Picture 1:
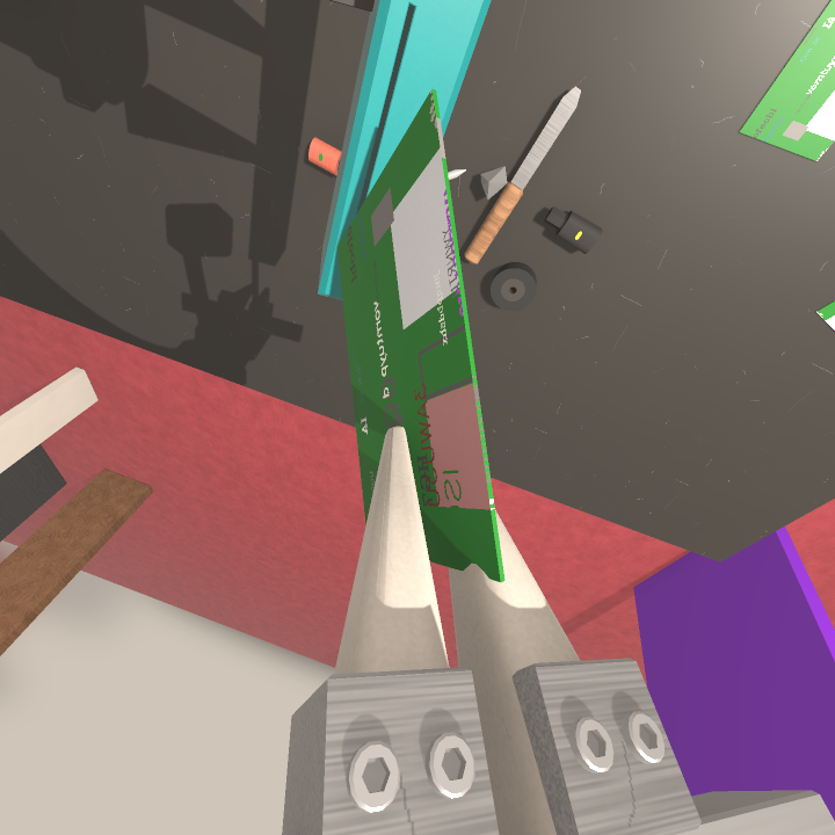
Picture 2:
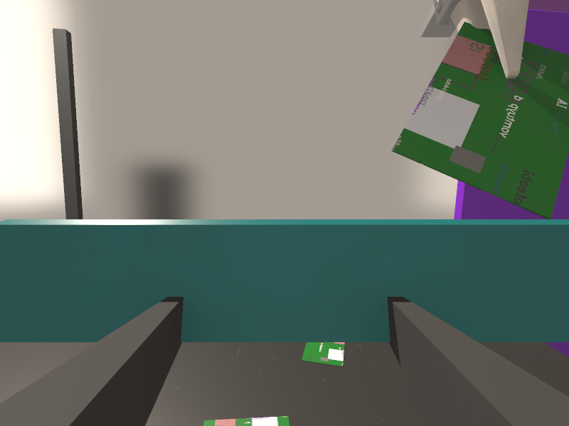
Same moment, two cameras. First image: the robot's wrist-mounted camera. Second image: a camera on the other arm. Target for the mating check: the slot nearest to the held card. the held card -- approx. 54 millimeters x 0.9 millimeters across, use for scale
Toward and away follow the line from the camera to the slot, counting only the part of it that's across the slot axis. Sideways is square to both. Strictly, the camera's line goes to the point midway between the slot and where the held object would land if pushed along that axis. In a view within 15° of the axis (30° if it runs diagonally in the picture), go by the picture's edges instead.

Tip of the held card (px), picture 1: (374, 186)
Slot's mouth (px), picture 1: (375, 150)
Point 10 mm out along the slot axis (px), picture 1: (377, 163)
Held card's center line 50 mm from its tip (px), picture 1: (398, 392)
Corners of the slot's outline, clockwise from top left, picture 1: (407, 10), (413, 13), (353, 247), (348, 246)
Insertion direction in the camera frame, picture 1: [-0.11, -0.75, 0.66]
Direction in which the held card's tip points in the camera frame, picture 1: [-0.12, -0.99, 0.11]
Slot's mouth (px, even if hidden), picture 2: (459, 222)
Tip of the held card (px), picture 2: (466, 183)
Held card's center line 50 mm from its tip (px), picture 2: (503, 92)
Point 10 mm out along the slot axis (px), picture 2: (455, 192)
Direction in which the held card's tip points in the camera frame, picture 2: [-0.52, 0.75, -0.41]
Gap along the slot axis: 13.5 mm
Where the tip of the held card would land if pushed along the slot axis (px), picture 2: (471, 222)
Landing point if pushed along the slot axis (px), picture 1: (372, 167)
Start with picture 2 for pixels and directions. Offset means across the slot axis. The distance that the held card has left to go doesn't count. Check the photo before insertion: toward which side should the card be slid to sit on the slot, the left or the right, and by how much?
The left, 3.4 mm
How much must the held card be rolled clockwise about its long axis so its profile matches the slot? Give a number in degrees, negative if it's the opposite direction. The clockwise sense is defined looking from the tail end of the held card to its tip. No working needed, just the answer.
-4.8
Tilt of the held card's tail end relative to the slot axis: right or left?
Right
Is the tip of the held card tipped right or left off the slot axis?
Left
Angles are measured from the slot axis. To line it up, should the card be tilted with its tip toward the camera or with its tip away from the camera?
Tilt it 28.4° with its tip away from the camera.
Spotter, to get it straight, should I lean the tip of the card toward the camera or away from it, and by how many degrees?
Away from the camera, 28.4°
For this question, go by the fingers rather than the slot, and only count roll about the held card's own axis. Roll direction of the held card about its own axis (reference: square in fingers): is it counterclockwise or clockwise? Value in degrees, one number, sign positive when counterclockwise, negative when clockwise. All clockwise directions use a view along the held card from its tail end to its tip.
-8.6
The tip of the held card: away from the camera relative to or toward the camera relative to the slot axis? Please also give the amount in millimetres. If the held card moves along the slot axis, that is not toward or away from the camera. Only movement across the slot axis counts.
Away, 2.2 mm
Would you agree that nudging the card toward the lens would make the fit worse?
No
